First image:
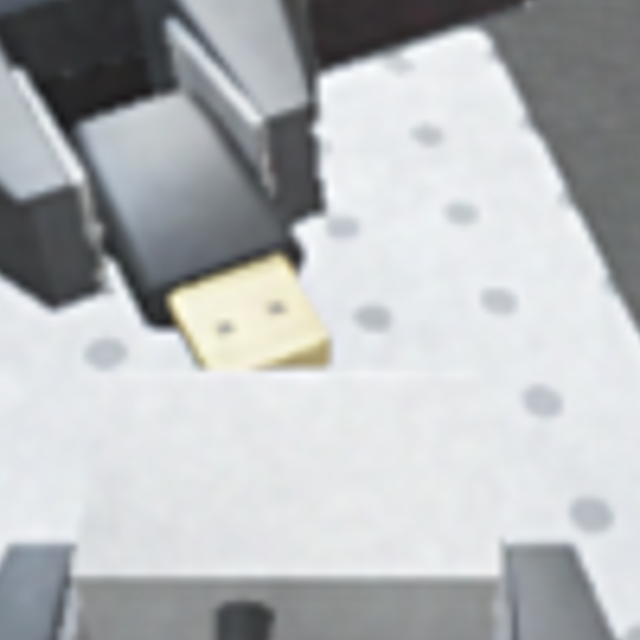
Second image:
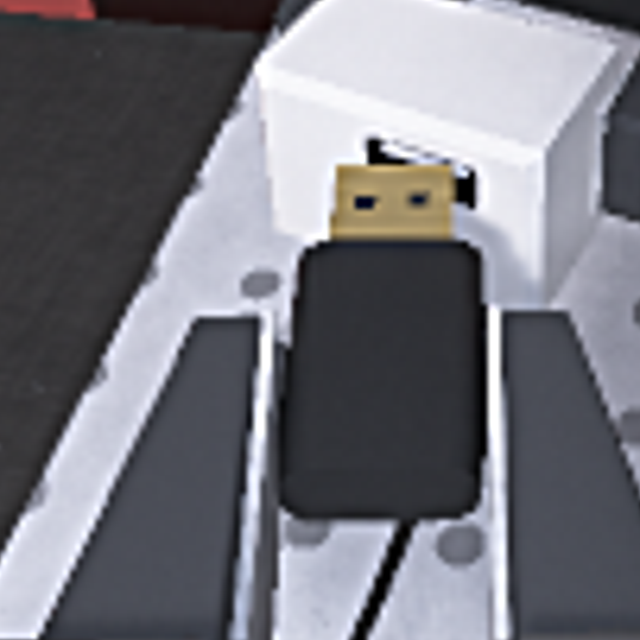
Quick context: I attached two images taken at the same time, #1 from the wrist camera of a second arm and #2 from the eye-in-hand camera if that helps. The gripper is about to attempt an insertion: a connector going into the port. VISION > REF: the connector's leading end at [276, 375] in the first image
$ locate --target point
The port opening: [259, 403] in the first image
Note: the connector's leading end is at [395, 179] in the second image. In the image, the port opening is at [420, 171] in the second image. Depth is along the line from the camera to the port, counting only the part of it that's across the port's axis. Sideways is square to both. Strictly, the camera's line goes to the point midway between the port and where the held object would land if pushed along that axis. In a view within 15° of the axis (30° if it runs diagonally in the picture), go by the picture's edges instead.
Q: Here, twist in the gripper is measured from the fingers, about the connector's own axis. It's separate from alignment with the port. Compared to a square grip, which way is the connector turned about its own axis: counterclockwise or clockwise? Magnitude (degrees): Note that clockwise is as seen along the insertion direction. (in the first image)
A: 0°

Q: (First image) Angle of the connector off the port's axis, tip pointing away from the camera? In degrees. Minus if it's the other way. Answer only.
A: -4

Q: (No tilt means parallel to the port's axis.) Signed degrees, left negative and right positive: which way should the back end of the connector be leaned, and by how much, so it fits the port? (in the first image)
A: +27°

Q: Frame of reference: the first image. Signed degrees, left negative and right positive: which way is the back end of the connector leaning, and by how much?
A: -27°

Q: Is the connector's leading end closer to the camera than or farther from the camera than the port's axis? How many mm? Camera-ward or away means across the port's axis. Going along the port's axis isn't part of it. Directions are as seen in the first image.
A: Closer, 0.7 mm
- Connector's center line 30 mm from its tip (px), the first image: [162, 175]
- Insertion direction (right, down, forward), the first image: [0.00, 0.72, -0.69]
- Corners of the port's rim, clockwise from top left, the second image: [367, 136], [474, 170], [474, 206], [370, 171]
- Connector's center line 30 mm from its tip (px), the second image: [383, 417]
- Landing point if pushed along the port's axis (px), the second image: [408, 163]
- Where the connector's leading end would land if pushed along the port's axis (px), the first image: [274, 399]
